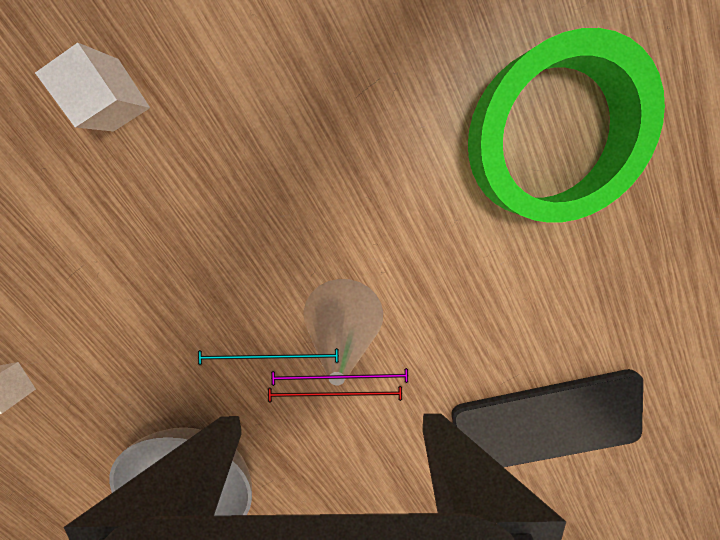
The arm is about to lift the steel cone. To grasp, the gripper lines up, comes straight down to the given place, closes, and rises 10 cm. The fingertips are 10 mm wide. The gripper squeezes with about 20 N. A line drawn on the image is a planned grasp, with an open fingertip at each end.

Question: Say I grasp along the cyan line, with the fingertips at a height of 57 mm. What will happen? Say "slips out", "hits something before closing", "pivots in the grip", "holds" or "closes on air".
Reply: hits something before closing
